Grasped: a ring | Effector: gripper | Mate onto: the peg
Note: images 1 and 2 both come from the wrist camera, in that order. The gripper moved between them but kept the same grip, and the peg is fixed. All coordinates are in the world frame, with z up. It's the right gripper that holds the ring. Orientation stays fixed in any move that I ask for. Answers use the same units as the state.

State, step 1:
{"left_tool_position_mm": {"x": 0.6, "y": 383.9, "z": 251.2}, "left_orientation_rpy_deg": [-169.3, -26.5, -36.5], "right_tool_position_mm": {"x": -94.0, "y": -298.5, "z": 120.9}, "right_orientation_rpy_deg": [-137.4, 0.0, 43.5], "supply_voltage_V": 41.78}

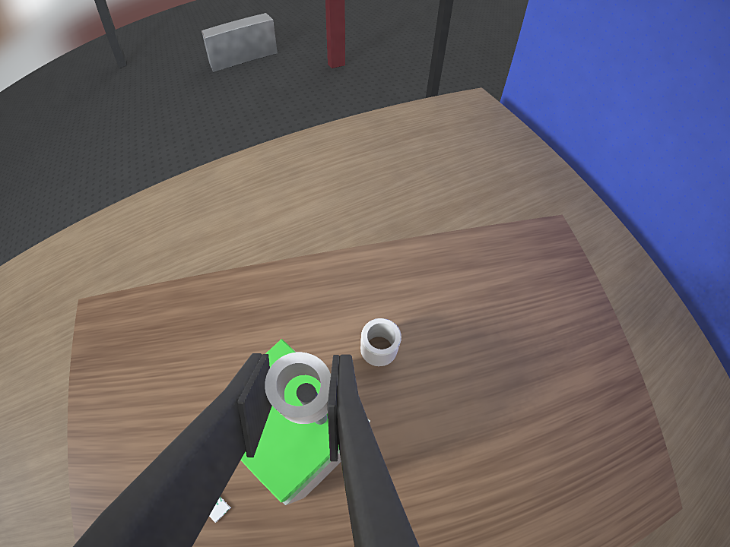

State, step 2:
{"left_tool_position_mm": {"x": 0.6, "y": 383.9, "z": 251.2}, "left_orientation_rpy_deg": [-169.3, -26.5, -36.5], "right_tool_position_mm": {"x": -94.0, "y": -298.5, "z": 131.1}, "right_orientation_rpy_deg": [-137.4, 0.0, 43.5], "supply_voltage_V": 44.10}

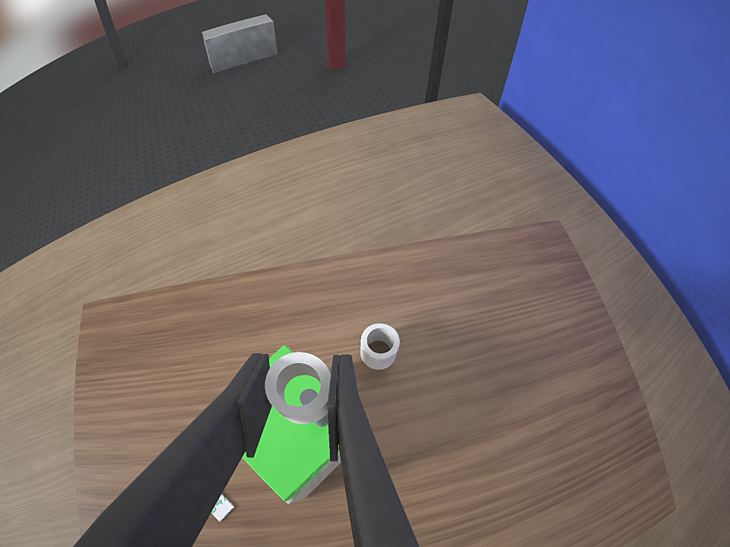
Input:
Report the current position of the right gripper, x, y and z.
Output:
{"x": -94.0, "y": -298.5, "z": 131.1}
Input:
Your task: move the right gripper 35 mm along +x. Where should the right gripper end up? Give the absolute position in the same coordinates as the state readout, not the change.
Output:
{"x": -59.0, "y": -298.5, "z": 131.1}
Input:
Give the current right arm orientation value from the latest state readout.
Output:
[-137.4, 0.0, 43.5]
